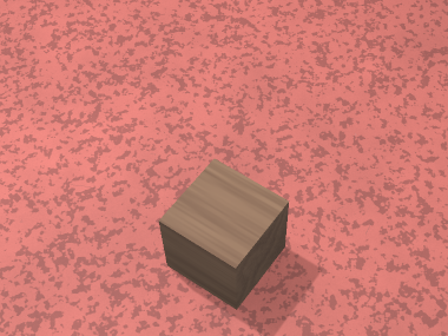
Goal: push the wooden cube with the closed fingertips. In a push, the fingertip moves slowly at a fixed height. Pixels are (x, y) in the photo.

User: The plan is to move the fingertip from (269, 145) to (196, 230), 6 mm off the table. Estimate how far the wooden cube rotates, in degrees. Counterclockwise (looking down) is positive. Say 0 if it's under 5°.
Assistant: 46
